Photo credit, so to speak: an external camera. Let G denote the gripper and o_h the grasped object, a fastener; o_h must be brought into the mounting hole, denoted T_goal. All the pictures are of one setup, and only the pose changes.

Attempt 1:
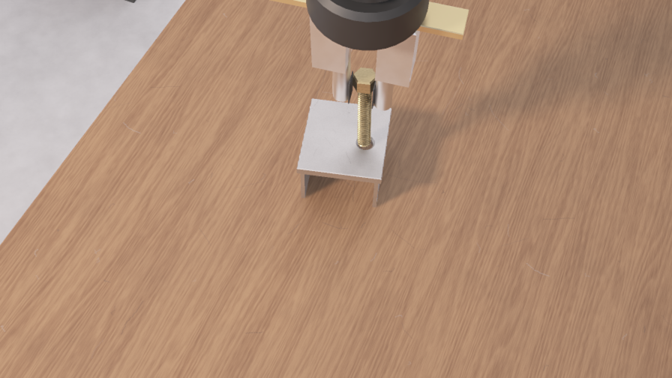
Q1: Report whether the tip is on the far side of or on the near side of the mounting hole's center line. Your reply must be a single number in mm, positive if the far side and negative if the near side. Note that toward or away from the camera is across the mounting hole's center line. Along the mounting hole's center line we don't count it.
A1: -1.3
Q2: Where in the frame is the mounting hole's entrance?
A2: (365, 142)
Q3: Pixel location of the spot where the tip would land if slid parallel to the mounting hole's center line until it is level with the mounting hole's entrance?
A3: (363, 143)

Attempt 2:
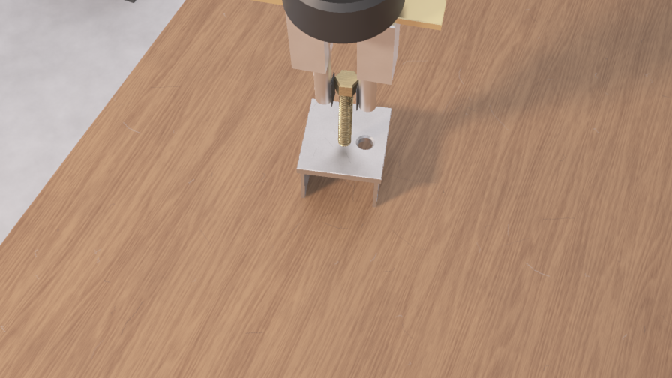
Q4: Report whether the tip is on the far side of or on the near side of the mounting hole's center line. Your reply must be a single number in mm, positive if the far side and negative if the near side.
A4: -4.7
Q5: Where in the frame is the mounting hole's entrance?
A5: (365, 142)
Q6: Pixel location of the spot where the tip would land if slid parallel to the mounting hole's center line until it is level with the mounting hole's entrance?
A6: (344, 146)

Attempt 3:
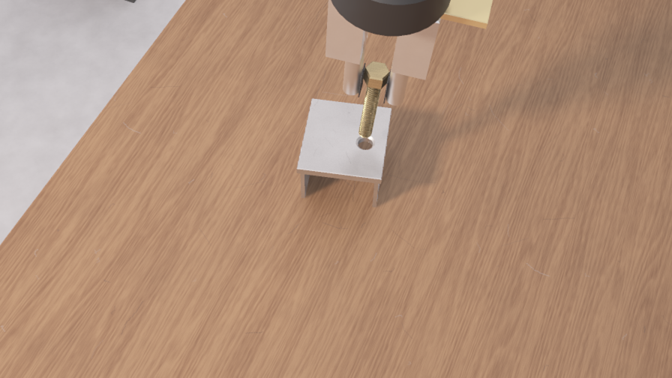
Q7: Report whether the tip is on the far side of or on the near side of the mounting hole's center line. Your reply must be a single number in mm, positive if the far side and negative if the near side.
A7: -3.4
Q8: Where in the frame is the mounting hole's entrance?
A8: (365, 142)
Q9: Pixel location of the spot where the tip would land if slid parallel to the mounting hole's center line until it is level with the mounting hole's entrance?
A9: (364, 146)

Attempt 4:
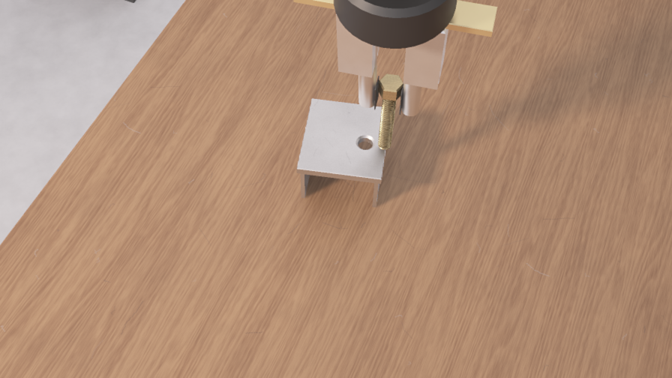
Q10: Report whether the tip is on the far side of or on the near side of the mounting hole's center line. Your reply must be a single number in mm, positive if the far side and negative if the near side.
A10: -2.7
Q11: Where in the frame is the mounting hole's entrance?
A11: (365, 142)
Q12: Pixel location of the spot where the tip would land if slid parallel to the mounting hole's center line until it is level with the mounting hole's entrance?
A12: (384, 146)
